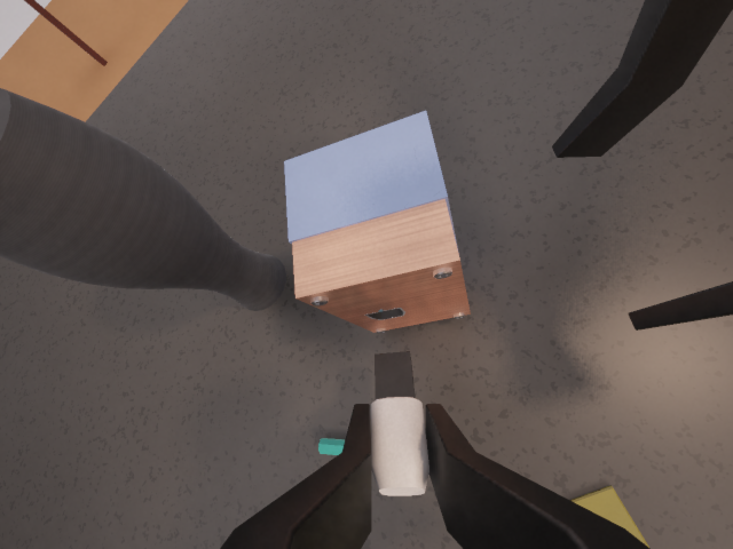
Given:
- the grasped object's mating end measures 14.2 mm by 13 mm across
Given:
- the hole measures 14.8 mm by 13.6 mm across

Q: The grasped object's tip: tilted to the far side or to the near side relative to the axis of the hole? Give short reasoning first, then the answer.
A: If it were straight, the grasped object would be seen about 85° from end-on
It's seen about 63° from end-on
Its tail end leans 85 - 63 = 22° to the near side, so its tip points to the far side
Answer: Far side

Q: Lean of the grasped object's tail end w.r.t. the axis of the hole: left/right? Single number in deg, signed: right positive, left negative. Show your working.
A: Tip at (394, 361)
30 mm back along its center line: (399, 448)
If it were straight, that would be at (407, 449)
The difference has a component of 7.7 px left
At about 3.01 px/mm, that's 7.7 / 3.01 = 2.6 mm
Its tail end leans asin(2.6 / 30) = 5° that way, so its tip points right
Answer: -5

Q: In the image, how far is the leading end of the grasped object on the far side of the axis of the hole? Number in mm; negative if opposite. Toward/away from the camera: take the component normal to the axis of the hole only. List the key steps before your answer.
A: Tip at (394, 361), hole at (387, 314)
Gap along the axis ≈ 20.1 mm
Pushed straight in, it lands at (386, 309)
Its miss has a component of 4.9 px to the near side
Scale that way ≈ 0.55 px/mm
Offset = 4.9 / 0.55 = 8.9 mm
Answer: -8.9

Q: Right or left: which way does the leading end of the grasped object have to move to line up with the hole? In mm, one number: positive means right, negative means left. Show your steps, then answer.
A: Tip at (394, 361), hole at (387, 314)
Gap along the axis ≈ 20.1 mm
Pushed straight in, it lands at (386, 309)
Its miss has a component of 0.5 px left
Scale that way ≈ 2.43 px/mm
Offset = 0.5 / 2.43 = 0.2 mm
Answer: 0.2

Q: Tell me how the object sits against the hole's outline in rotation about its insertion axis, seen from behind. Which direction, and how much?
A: Clockwise, 10 degrees

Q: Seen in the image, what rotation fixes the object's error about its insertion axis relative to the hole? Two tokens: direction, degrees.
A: anticlockwise 10

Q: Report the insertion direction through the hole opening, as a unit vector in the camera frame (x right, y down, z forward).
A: [-0.13, -0.93, 0.34]

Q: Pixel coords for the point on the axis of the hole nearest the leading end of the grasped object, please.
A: (395, 363)
